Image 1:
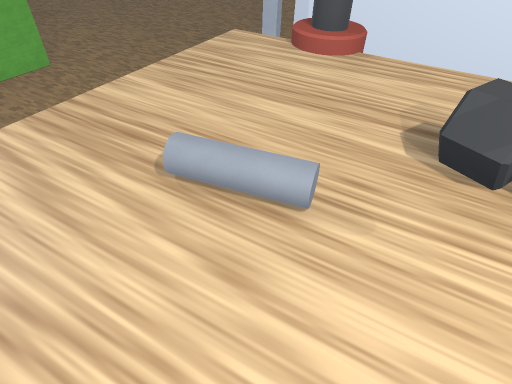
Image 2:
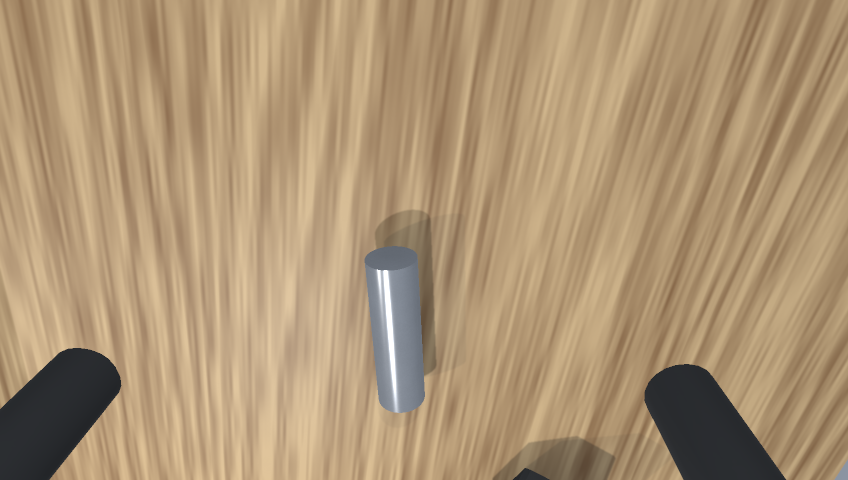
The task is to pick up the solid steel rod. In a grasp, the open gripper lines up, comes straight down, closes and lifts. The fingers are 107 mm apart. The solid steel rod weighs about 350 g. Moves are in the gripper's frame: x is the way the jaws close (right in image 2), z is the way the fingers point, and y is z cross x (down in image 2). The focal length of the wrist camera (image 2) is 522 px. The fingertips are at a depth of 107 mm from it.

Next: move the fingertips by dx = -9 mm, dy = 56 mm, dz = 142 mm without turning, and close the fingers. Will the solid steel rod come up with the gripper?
Yes.

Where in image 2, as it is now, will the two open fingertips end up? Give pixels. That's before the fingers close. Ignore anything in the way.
[287, 272] and [501, 278]
